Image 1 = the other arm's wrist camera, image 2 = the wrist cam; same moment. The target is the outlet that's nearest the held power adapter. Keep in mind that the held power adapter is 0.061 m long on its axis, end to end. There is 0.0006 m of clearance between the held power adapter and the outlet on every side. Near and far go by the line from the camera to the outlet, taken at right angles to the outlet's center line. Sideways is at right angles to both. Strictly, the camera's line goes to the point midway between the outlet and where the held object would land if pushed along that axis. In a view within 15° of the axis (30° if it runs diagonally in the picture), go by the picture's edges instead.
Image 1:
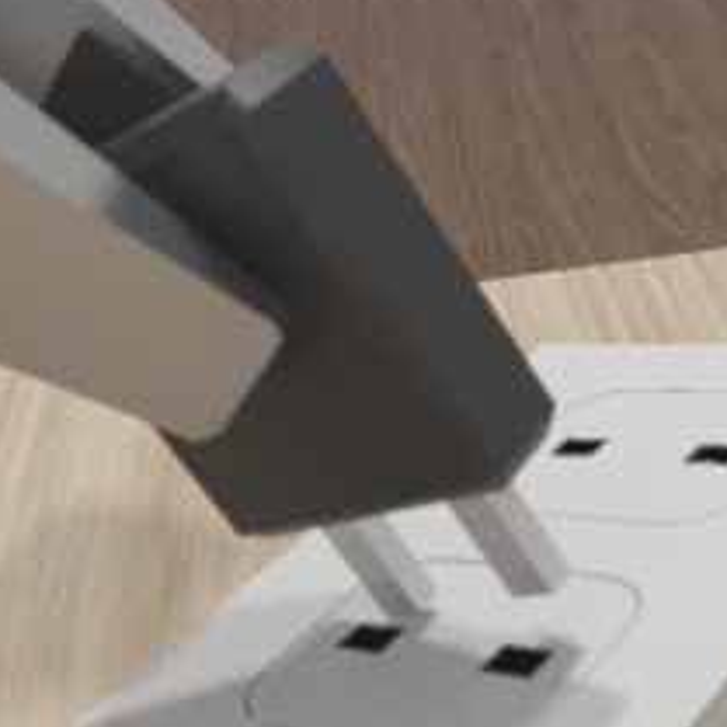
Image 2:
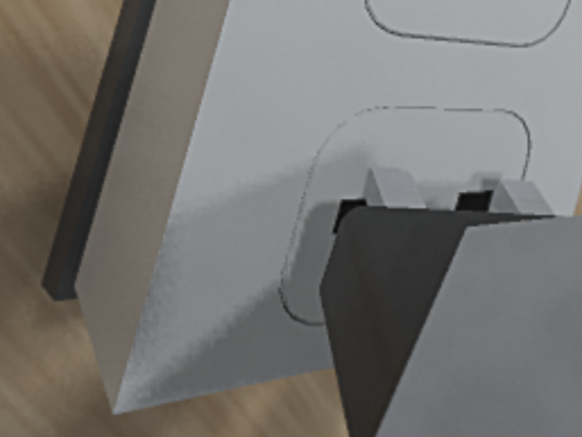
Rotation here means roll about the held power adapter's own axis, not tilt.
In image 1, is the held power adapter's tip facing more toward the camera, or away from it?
Away
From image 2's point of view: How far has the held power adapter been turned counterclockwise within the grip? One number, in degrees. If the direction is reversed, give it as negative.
-27.7
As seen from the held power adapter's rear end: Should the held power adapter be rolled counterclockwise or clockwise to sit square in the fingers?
Counterclockwise
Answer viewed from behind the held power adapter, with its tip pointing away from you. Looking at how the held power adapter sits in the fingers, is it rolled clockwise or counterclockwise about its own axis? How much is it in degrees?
27.7° clockwise
